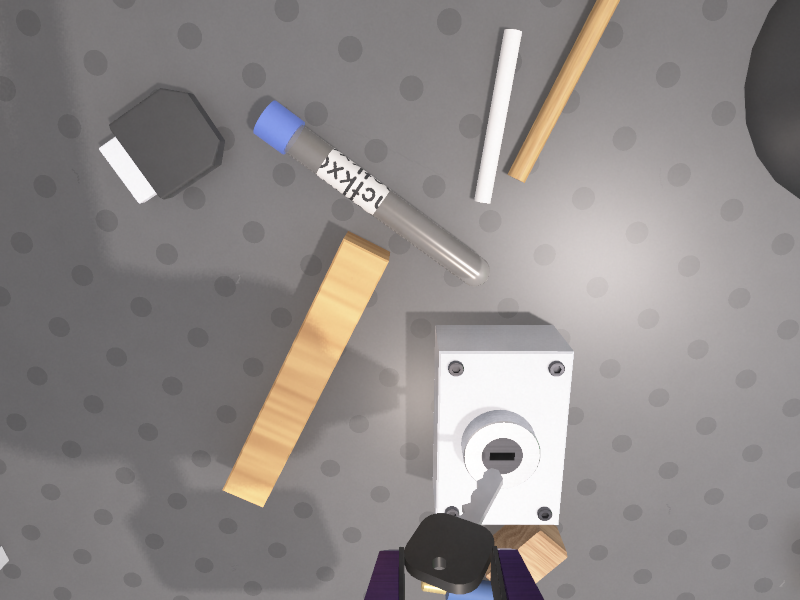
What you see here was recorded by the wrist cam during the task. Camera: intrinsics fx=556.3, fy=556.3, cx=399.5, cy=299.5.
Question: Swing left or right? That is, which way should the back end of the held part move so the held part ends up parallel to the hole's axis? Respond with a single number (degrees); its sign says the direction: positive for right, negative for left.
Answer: 29
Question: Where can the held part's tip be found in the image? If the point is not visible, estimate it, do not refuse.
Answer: [494, 471]
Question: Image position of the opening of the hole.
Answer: [502, 456]
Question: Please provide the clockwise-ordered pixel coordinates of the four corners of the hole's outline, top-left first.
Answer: [489, 452], [515, 452], [514, 460], [489, 460]
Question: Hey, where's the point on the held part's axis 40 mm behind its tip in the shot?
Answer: [440, 566]
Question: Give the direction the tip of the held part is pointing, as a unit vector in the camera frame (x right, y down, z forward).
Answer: [0.48, -0.35, 0.81]
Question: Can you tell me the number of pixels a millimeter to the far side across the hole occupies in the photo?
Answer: 2.7
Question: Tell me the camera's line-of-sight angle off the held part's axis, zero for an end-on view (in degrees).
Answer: 43°
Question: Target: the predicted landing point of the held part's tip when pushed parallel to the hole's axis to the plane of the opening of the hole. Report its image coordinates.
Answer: [491, 458]
